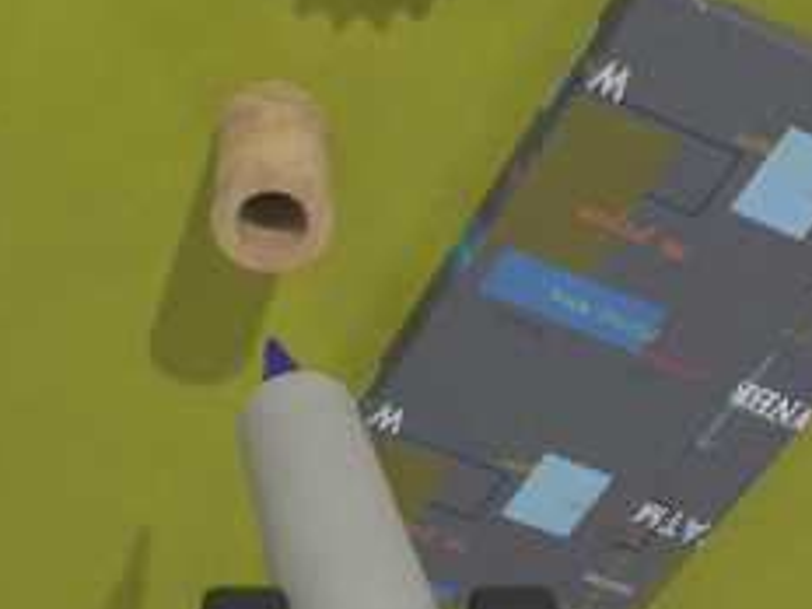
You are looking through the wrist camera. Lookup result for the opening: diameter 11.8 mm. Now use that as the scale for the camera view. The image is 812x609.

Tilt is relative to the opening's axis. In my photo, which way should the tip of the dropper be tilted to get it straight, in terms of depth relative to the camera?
Toward the camera
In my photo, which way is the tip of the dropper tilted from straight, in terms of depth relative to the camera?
Away from the camera
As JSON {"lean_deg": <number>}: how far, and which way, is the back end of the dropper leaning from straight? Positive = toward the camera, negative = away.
{"lean_deg": 14}
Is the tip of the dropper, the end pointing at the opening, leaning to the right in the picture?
No
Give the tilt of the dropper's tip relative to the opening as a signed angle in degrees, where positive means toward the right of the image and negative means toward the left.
-7°
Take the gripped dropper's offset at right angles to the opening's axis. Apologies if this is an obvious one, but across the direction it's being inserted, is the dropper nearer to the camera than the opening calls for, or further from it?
further
